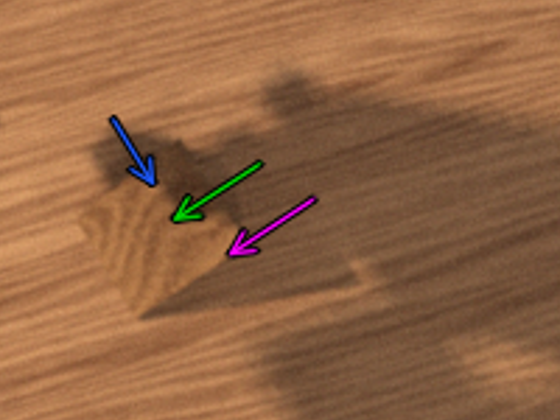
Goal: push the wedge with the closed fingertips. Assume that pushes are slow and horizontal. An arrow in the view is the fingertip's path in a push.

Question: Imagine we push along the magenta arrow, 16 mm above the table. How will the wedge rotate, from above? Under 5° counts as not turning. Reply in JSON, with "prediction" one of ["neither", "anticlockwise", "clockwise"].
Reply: {"prediction": "clockwise"}
